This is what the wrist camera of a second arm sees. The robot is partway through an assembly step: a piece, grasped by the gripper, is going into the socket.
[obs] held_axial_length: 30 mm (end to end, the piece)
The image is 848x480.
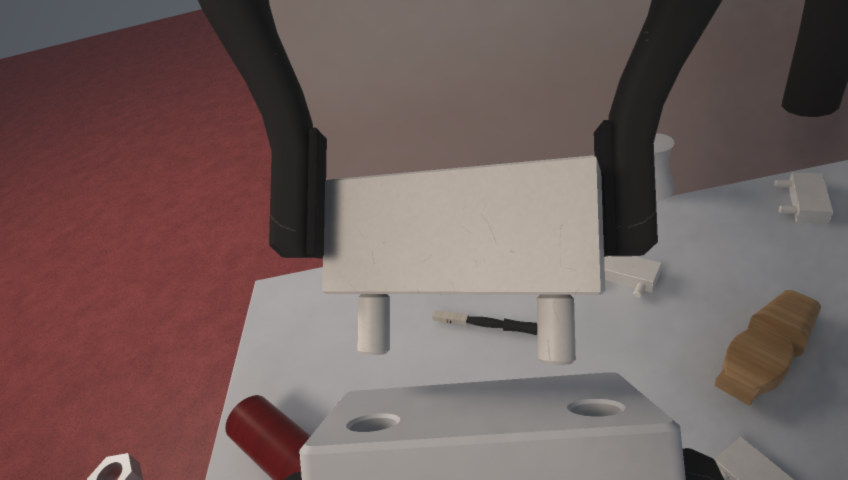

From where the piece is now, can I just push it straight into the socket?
Not yet. Swing the piece's back end 5° to the left and 5° nearer to the camera, pivoting on its leading end. Roll it 17° anticlockwise, as seen from its back end. Move the piece 2.8 mm to the right and 11.5 mm nearer to the camera. Then guide it straight in.
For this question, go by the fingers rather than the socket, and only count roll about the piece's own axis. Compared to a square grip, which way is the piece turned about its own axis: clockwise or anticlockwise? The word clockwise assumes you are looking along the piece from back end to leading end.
clockwise
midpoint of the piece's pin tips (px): (459, 357)
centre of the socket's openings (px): (482, 414)
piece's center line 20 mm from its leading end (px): (458, 236)
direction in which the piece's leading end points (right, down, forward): [0.00, 1.00, -0.10]
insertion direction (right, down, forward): [0.09, 1.00, -0.02]
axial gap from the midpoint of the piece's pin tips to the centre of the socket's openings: 5.8 mm
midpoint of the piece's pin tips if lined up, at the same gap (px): (478, 373)
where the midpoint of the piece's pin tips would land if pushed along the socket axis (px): (462, 393)
